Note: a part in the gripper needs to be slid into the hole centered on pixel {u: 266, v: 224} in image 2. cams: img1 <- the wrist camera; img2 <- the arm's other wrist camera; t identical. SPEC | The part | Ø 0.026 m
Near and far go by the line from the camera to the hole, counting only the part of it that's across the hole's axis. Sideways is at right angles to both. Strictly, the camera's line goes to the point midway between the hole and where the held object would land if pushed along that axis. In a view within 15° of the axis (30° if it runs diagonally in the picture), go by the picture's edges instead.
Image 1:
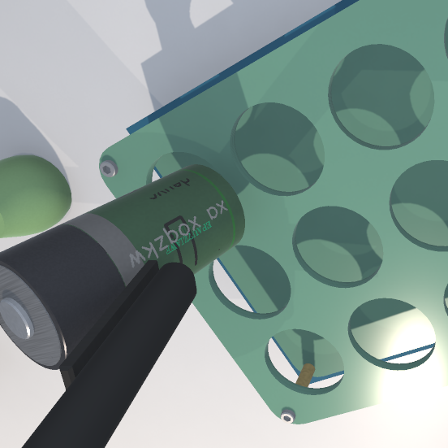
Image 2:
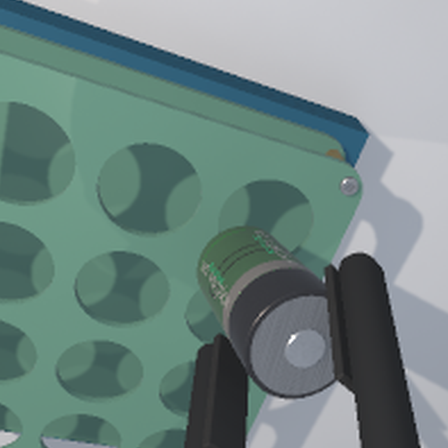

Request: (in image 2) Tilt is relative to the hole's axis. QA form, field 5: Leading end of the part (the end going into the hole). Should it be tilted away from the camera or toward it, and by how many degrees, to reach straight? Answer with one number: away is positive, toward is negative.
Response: -10°

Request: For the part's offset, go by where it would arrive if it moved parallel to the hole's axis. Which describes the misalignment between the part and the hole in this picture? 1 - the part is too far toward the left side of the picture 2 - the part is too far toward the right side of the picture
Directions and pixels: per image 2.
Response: 1

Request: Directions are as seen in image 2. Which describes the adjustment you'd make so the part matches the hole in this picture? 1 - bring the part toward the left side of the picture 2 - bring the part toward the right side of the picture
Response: 2

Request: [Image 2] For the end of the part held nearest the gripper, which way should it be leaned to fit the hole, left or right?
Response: left

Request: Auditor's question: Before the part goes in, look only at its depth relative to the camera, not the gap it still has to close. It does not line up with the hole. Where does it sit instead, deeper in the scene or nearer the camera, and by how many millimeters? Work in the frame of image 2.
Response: Deeper in the scene, 8 mm
